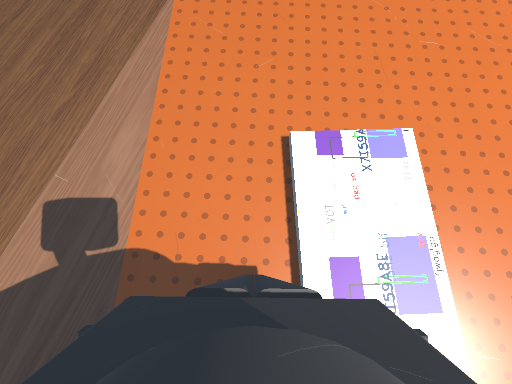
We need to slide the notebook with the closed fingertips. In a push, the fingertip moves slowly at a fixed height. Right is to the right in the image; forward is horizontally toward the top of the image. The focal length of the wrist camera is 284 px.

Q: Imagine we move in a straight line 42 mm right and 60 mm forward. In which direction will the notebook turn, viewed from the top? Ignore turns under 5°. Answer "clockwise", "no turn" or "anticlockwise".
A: clockwise

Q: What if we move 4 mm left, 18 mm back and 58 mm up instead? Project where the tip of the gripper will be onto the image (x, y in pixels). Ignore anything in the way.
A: [244, 341]

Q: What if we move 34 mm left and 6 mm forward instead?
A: [196, 278]
